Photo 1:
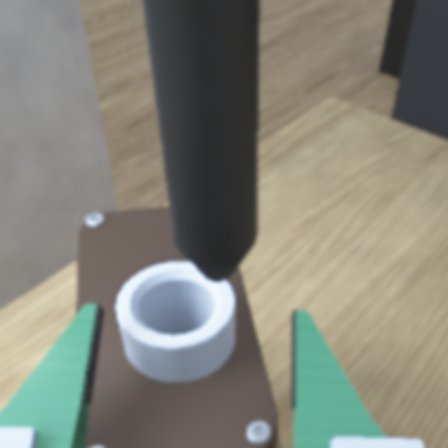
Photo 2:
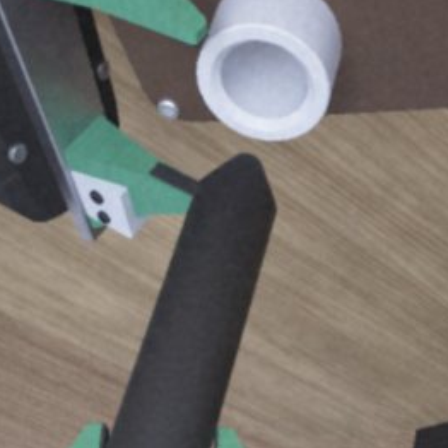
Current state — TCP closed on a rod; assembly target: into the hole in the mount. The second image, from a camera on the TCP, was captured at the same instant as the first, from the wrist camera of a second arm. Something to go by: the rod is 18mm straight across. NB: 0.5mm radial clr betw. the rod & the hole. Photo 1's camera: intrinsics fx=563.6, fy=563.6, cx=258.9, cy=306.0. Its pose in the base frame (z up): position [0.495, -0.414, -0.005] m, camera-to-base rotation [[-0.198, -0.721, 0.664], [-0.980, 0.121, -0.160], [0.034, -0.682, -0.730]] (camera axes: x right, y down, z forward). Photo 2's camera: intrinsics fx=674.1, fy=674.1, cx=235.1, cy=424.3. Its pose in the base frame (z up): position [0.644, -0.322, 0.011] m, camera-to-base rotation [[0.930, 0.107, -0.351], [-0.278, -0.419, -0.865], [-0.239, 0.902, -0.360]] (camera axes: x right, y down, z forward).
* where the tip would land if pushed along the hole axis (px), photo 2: (258, 127)
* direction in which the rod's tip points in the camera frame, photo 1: [-0.01, 0.68, 0.73]
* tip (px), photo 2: (247, 165)
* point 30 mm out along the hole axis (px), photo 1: (165, 200)
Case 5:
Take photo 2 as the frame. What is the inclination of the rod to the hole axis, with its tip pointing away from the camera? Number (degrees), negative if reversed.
1.4
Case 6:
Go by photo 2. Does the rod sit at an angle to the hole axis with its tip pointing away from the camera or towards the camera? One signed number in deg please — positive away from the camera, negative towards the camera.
1.4
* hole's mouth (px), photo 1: (176, 301)
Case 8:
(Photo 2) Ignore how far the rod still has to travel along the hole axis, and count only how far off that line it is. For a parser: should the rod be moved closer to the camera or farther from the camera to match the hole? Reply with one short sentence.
It should be moved closer to the camera.
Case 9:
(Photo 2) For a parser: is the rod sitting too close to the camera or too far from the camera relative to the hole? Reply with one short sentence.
It is too far from the camera.
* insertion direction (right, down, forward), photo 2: [0.24, -0.90, 0.36]
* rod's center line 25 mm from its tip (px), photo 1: (212, 178)
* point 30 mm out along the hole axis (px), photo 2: (227, 200)
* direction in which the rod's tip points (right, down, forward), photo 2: [0.24, -0.89, 0.38]
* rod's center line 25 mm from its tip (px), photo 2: (218, 256)
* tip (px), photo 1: (217, 271)
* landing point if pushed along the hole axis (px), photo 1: (218, 305)
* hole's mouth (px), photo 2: (261, 88)
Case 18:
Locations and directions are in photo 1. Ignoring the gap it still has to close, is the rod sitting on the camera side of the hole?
Yes
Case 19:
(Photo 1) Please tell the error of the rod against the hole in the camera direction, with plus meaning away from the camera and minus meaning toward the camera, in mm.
-3 mm
